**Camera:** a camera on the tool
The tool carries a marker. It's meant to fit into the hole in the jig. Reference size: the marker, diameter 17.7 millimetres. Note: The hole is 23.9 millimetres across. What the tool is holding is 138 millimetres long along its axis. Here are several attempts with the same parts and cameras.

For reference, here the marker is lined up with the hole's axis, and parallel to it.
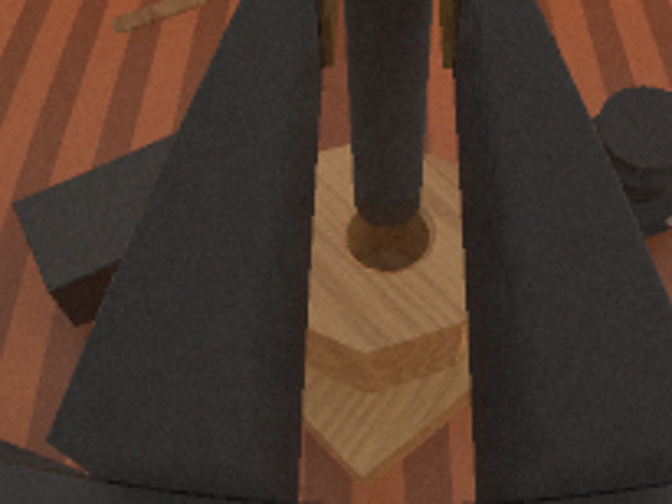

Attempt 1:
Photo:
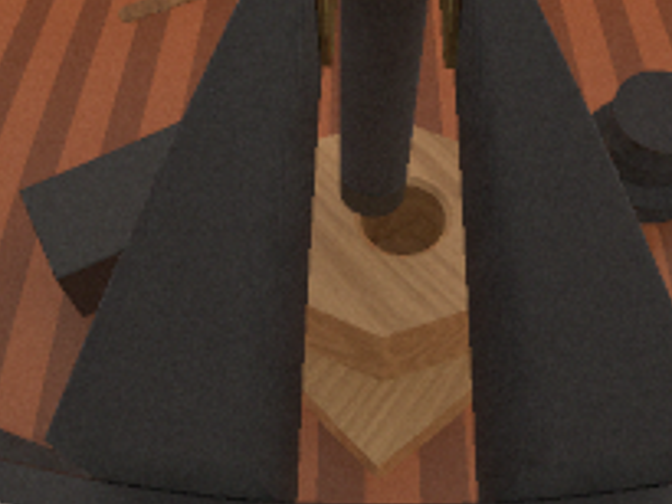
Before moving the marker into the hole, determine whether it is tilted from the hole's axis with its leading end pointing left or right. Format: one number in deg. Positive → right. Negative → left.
-2
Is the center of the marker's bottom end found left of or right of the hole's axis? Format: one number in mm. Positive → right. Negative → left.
-8.6
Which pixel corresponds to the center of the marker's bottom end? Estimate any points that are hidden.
(372,191)
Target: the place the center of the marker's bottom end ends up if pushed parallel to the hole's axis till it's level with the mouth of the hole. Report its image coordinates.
(372,211)

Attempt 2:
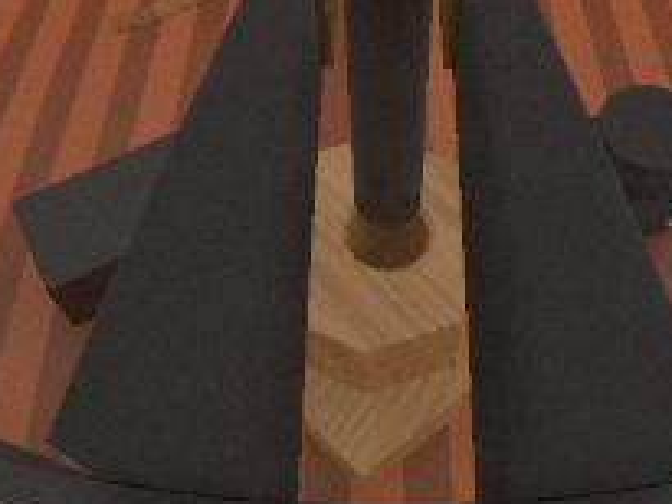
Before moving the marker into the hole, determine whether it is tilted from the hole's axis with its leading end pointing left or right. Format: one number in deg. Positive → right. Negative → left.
0
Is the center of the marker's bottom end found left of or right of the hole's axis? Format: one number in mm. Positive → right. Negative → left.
0.1
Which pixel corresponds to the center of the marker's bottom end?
(387,201)
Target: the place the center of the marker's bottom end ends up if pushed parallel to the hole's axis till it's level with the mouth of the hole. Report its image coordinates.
(387,231)
